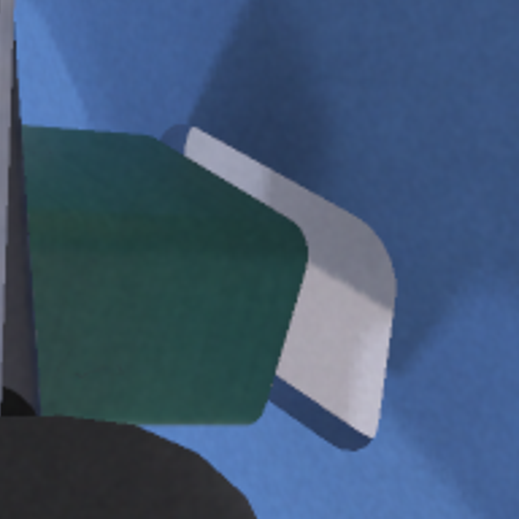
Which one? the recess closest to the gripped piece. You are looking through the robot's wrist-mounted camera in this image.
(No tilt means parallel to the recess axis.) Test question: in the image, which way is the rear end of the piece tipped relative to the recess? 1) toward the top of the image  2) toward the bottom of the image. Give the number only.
1
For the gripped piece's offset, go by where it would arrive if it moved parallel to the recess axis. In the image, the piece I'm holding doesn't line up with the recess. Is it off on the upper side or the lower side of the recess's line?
upper
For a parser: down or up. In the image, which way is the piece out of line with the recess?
up
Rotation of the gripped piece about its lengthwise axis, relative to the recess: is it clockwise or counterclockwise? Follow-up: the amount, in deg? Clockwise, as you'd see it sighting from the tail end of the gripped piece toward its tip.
Counterclockwise, 2.5°
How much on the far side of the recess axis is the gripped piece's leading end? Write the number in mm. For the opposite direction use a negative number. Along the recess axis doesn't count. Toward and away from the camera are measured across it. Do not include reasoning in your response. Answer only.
-1.5
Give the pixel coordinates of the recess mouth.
[260, 281]
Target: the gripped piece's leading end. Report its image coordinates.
[193, 273]
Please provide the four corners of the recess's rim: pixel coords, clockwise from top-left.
[159, 107], [402, 242], [371, 473], [144, 313]
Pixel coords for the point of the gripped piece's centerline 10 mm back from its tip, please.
[90, 269]
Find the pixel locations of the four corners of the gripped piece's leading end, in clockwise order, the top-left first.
[136, 125], [318, 234], [258, 439], [88, 306]
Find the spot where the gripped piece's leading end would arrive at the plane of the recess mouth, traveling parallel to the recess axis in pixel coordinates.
[261, 251]
